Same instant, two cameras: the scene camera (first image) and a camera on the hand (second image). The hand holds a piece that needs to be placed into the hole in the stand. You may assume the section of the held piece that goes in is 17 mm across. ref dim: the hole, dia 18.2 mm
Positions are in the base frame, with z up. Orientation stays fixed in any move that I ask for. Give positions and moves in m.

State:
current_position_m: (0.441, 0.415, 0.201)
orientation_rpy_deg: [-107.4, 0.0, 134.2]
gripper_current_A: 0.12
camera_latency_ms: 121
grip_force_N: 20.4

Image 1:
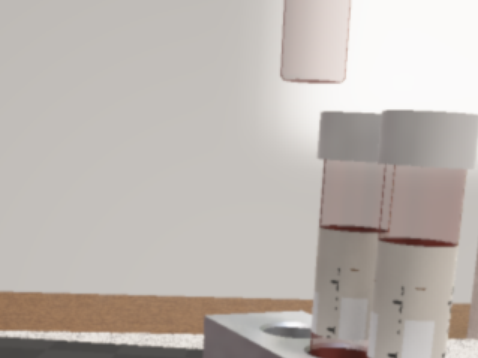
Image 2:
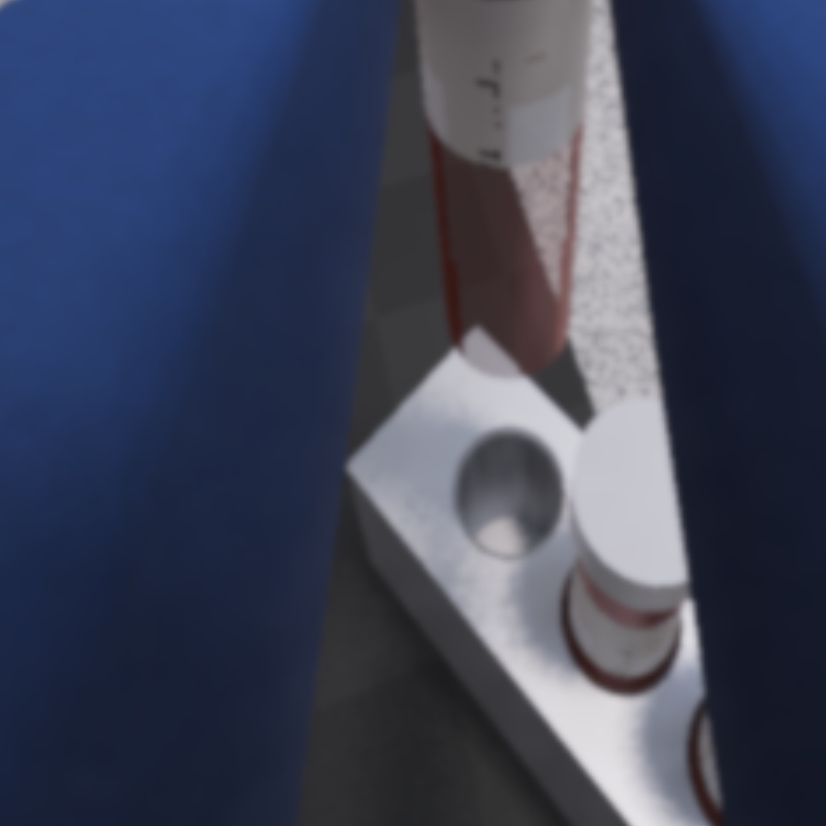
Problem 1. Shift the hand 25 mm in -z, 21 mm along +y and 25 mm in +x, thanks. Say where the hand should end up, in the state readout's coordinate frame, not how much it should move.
(0.466, 0.436, 0.176)
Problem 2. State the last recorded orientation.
[-107.4, 0.0, 134.2]
